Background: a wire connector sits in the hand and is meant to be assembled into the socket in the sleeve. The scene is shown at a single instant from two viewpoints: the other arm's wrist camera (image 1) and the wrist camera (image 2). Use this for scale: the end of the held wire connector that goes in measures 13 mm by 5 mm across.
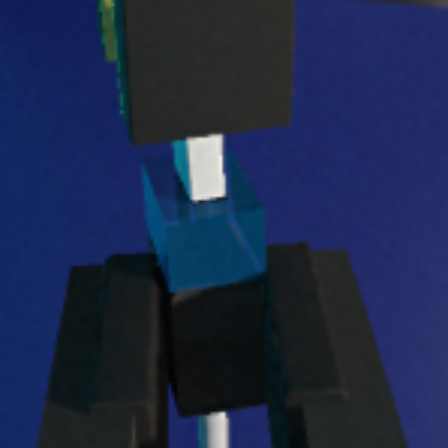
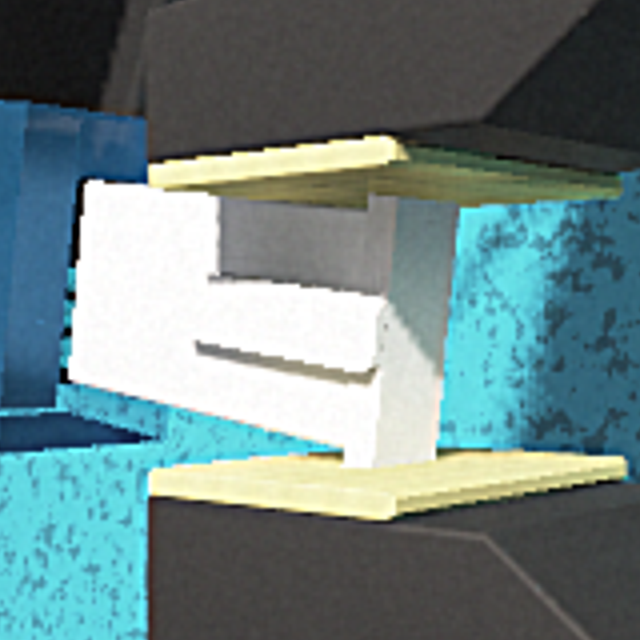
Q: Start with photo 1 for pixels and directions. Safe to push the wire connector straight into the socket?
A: Yes. It's lined up and straight, so guide it straight in.
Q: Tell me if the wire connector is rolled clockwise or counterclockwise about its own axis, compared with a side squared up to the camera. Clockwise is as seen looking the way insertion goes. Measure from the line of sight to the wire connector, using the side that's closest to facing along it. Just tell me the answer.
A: counterclockwise
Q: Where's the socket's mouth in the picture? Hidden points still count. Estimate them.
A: (199, 182)
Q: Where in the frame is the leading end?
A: (199, 181)
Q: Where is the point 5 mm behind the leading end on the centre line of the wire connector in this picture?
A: (196, 150)
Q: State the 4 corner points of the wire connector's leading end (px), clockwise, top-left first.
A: (174, 165), (207, 160), (225, 197), (190, 202)
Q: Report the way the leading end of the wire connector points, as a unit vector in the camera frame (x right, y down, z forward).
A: [0.11, 0.88, 0.45]
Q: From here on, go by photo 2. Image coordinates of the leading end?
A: (104, 282)
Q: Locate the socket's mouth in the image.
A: (101, 282)
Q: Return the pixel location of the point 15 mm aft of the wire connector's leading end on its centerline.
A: (269, 310)
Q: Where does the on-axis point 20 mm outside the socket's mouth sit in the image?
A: (322, 325)
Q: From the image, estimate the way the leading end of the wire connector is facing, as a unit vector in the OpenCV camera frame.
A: [-0.76, -0.11, 0.64]
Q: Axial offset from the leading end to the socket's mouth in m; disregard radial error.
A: 0.000 m
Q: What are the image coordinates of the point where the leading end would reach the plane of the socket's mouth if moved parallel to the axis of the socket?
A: (102, 282)
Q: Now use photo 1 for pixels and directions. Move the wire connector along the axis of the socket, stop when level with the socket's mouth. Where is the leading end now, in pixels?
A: (199, 182)
